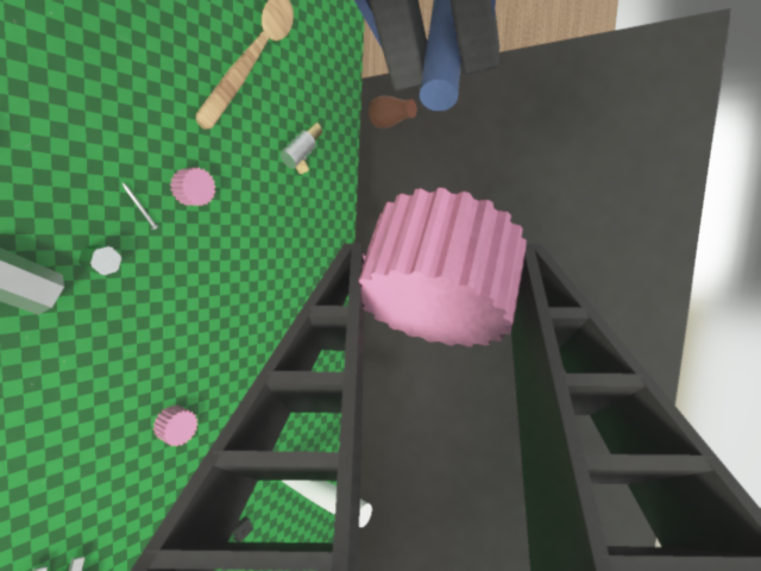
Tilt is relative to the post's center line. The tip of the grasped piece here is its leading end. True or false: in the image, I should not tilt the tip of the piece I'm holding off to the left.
False
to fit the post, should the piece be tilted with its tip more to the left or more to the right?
left
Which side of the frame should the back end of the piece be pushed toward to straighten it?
Right
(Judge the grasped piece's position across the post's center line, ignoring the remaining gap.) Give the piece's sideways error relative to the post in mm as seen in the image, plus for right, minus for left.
+5.0 mm
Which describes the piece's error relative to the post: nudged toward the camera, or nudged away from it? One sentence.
It's nudged away from the camera.
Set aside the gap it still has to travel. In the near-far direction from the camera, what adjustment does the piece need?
Move it nearer the camera.
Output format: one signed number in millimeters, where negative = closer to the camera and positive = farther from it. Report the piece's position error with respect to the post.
4.1
